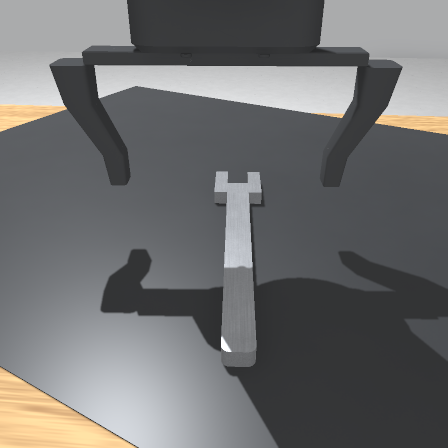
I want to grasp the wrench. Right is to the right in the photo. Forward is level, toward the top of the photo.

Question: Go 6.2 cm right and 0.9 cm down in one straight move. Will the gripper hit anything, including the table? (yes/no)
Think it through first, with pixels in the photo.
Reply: Path of the gripper's tip: (224, 181) to (337, 196)
Height above the table: 3.6 cm to 2.7 cm
Nothing is in the way.
Answer: no
